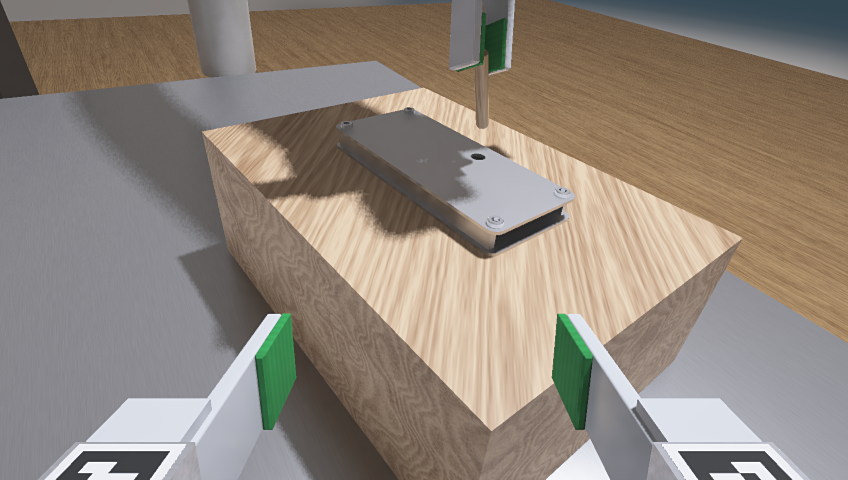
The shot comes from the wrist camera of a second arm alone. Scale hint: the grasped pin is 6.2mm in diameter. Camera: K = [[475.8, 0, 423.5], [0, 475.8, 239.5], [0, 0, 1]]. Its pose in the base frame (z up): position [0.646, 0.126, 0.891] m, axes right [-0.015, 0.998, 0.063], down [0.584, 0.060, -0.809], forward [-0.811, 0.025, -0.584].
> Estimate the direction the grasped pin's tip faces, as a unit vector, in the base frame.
[-0.27, 0.17, -0.95]
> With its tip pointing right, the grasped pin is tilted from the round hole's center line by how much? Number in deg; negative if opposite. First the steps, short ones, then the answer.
Tip at (482, 127)
30 mm back along its center line: (481, 72)
If it were straight, that would be at (491, 63)
The difference has a component of 8.8 px left
At about 2.28 px/mm, that's 8.8 / 2.28 = 3.9 mm
Its upper end leans asin(3.9 / 30) = 7° that way, so its tip points right
=> 7
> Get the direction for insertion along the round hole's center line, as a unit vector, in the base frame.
[0.00, 0.00, -1.00]
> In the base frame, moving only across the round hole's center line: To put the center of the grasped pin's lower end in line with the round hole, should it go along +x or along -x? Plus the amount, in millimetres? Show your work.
Move right ≈ -0.2 mm, along [0.14, 0.99, 0.00]
Move farther from the camera ≈ 2.4 mm, along [-0.99, 0.14, 0.00]
x: -0.2 × 0.14 + 2.4 × -0.99 = -2.4 mm
=> -x, 2.4 mm
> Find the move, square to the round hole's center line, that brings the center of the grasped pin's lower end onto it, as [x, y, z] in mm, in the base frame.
[-2.4, 0.2, 0.0]
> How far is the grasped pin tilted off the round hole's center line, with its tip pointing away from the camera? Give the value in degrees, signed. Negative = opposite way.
17
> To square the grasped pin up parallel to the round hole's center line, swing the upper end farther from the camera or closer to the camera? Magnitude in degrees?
farther, 17 degrees
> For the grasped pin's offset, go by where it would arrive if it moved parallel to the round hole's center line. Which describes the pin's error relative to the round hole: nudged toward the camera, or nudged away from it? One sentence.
It's nudged toward the camera.
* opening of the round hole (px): (478, 156)
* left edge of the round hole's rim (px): (470, 155)
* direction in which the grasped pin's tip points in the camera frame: [0.11, 0.62, 0.78]
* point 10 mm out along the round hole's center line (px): (480, 138)
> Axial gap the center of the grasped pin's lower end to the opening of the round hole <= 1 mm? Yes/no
no
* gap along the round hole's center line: 16.6 mm
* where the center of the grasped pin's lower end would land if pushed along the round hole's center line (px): (478, 158)
